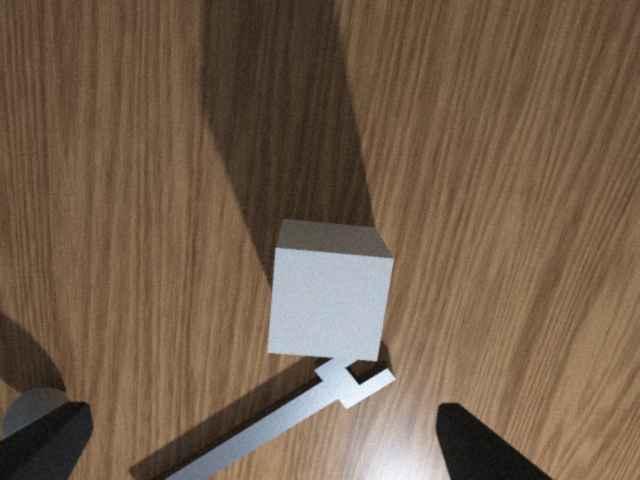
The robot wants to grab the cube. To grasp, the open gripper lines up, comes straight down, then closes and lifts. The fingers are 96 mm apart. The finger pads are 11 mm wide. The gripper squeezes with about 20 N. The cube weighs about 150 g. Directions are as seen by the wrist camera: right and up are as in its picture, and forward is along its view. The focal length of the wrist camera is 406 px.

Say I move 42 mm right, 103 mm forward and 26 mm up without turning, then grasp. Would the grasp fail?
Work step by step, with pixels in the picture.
Open fingertips: (279, 283) and (459, 285)
Their height above the table: 32 mm
Way in: a finger hits the cube at (272, 293).
Answer: Yes

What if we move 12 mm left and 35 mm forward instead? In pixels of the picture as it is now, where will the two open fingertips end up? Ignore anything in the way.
(112, 374) and (376, 375)

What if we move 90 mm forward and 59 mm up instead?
(193, 219) and (385, 223)

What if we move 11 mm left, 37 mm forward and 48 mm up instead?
(119, 241) and (380, 245)

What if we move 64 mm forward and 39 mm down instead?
(175, 440) and (394, 440)

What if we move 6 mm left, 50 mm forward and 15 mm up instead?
(148, 325) and (387, 327)
